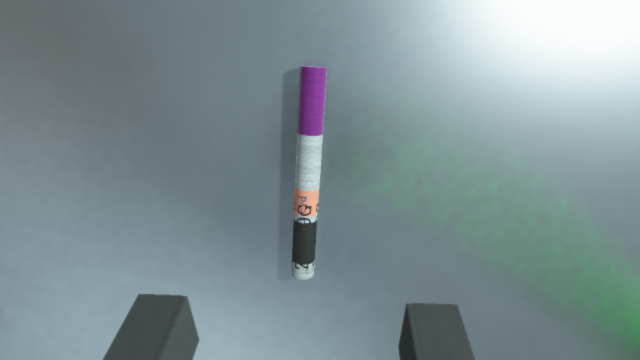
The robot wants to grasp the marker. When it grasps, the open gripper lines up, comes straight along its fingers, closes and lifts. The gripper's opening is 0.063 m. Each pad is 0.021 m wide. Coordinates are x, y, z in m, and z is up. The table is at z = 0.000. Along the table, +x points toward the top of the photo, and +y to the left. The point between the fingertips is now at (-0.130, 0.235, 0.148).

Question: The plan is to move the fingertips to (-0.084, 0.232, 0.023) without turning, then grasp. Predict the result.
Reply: The fingers miss it, and close on air.

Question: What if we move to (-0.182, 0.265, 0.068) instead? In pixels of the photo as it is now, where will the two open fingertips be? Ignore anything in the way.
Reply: (201, 301) and (316, 305)

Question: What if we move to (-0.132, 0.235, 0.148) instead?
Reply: (194, 323) and (401, 331)
